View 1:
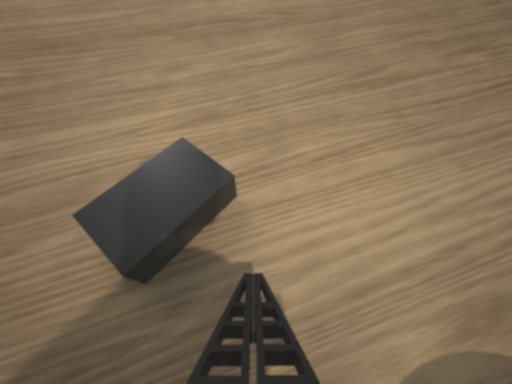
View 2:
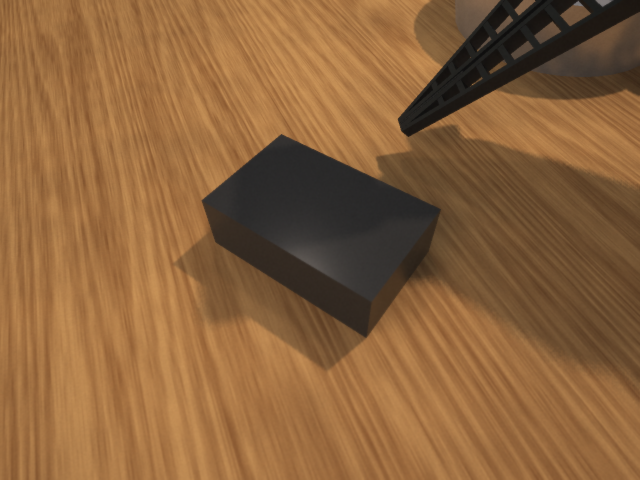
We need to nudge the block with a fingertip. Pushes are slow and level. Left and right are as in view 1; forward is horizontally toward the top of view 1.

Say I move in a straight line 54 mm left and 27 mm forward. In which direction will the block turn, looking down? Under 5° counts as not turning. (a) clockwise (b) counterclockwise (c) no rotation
a
